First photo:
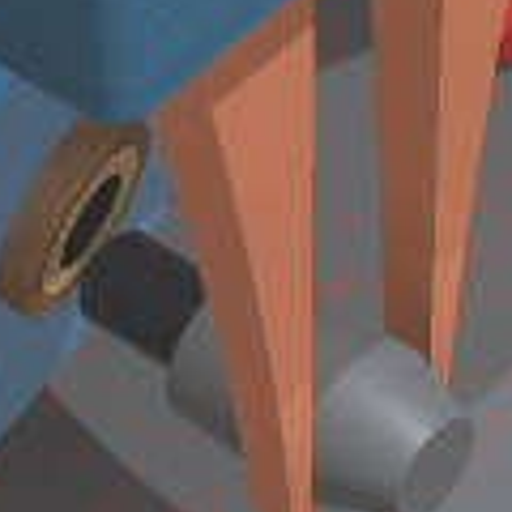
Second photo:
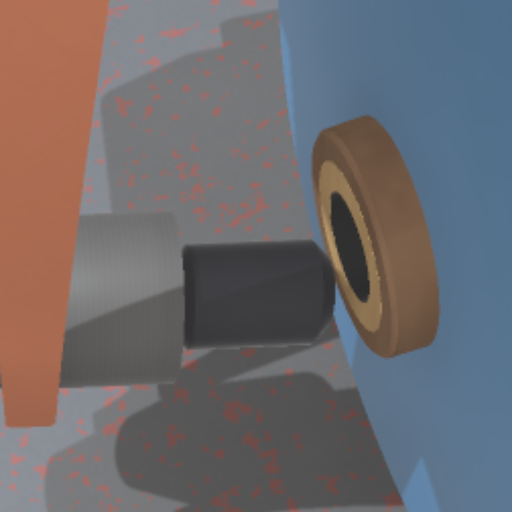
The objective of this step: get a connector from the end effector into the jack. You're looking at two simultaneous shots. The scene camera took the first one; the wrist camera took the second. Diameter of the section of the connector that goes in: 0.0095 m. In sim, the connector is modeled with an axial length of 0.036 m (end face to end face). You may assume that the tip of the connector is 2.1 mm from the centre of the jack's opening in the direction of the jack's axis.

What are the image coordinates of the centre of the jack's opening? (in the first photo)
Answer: (90, 221)

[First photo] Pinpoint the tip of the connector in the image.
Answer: (103, 269)

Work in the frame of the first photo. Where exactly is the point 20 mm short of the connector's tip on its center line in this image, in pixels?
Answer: (281, 376)

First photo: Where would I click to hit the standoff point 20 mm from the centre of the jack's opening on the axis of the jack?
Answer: (289, 335)

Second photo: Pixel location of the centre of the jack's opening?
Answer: (349, 247)

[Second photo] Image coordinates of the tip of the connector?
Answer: (324, 291)

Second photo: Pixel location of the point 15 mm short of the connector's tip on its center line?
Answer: (159, 298)

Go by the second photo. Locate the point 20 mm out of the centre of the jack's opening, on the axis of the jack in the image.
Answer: (126, 319)

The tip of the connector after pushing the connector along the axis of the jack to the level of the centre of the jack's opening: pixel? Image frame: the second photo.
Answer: (347, 284)

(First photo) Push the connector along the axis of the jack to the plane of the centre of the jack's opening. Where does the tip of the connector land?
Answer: (82, 257)

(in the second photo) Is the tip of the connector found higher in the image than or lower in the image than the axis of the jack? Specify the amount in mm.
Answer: 3.0 mm lower

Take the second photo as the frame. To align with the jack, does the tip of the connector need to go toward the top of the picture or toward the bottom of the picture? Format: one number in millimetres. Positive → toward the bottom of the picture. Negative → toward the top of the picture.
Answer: -3.0

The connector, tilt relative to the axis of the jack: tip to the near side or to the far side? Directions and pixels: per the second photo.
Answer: far side

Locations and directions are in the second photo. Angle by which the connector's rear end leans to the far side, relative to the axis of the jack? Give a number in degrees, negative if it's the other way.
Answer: -5.4

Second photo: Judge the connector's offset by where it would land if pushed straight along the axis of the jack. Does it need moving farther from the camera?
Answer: No.

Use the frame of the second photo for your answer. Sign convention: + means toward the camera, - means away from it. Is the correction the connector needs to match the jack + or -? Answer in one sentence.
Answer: The correction is +.

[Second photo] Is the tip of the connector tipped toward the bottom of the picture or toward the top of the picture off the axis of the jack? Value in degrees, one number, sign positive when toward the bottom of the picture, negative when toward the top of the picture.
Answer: 15.4

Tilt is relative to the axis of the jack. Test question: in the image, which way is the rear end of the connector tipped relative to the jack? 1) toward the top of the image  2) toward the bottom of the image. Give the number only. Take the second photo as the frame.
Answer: 1
